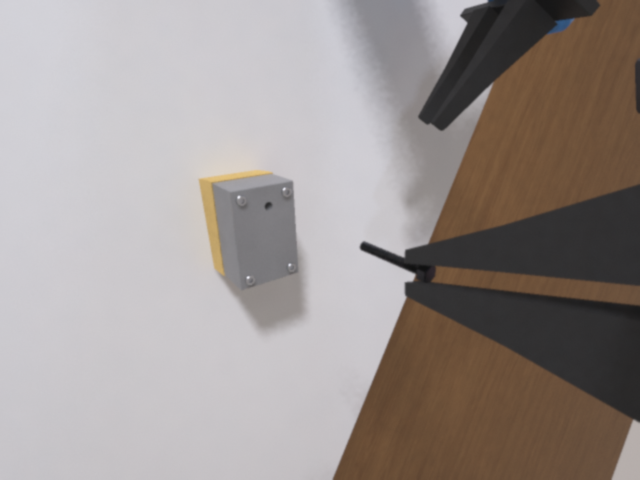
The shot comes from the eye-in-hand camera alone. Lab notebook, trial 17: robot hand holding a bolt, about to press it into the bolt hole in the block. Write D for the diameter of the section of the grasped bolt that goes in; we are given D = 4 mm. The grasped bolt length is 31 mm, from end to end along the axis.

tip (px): [362, 245]
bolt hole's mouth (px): [268, 206]
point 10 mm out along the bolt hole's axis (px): [277, 210]
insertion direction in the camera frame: [-0.56, -0.27, 0.78]
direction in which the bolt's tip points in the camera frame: [-0.64, -0.29, 0.72]
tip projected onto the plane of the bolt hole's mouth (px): [268, 202]
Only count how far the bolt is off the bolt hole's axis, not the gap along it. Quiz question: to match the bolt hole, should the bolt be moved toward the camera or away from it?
Away from it
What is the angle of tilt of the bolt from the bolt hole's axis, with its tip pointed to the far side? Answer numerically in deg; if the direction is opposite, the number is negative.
-6
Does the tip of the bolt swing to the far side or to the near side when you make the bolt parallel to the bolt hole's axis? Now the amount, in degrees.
far side, 6°
